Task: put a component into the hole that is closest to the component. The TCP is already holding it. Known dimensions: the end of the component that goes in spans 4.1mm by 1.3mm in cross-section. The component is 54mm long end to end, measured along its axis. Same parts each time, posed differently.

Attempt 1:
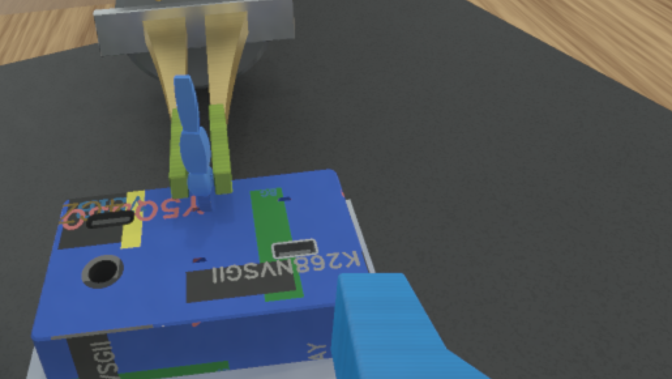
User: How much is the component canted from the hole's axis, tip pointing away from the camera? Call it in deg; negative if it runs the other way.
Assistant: 2

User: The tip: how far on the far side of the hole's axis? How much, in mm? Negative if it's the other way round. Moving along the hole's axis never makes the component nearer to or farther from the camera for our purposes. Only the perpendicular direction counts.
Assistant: -2

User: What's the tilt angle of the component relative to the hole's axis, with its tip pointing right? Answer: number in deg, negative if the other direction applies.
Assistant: 2
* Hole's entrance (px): (197, 209)

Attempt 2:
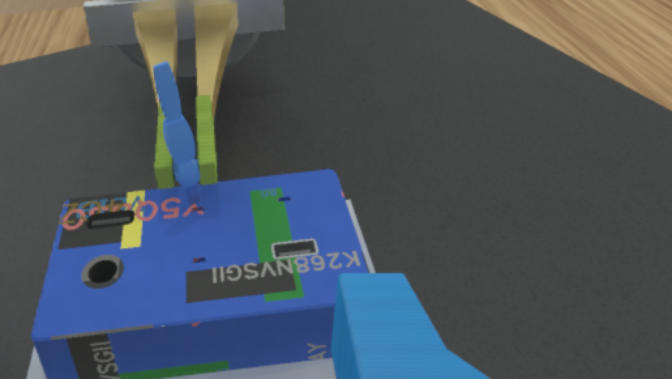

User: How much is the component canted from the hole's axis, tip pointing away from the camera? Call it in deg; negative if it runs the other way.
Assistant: -1

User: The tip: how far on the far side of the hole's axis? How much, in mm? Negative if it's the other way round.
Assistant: 1

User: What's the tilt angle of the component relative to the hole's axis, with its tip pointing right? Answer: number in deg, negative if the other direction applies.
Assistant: 4
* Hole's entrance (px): (197, 209)

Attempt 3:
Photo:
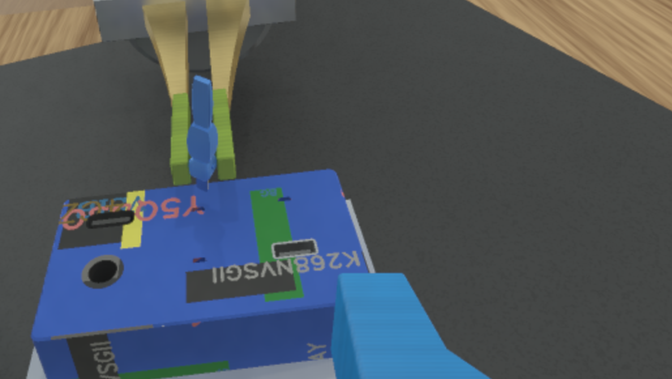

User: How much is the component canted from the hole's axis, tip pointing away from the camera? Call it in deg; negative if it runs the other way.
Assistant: 17

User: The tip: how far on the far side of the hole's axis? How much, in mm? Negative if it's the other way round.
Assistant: 3

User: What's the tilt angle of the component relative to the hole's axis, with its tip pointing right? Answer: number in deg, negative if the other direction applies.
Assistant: -4
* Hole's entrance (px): (197, 209)

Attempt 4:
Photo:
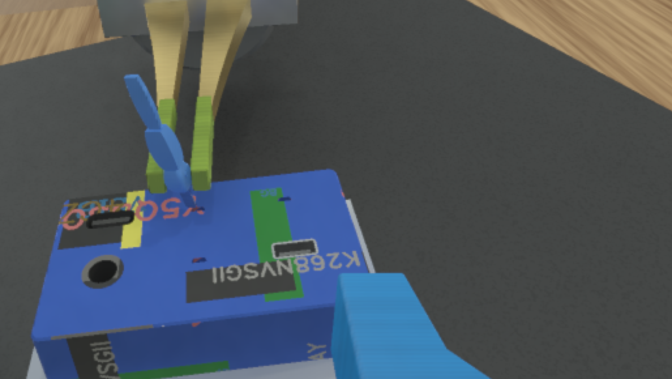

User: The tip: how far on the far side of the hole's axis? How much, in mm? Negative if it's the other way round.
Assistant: 0

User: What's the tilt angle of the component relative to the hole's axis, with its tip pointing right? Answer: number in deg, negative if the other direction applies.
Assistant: 13
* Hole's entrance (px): (197, 209)

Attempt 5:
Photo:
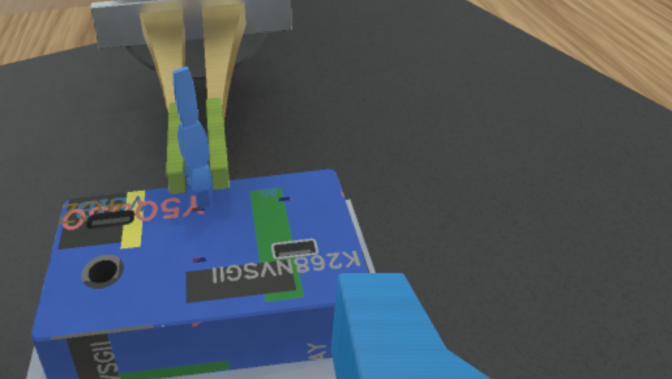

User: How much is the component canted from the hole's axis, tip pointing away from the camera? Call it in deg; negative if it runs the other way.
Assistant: 0

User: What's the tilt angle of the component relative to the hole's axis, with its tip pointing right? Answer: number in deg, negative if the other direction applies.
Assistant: 1
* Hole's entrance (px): (197, 209)

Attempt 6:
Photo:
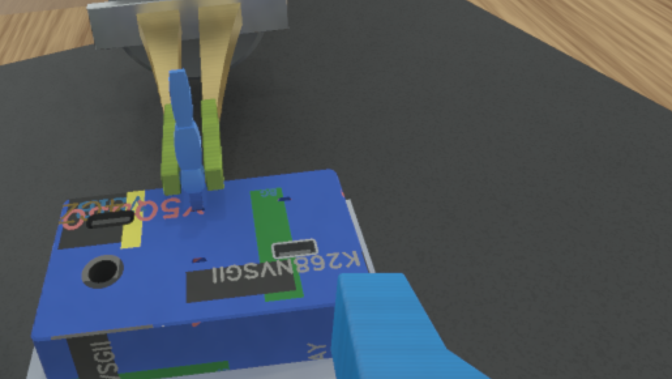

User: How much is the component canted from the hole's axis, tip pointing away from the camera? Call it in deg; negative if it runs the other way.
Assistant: 0

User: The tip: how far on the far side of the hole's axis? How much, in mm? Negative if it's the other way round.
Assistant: 0

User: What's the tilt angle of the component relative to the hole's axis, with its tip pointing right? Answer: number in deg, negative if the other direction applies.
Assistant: 0
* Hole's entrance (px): (197, 209)
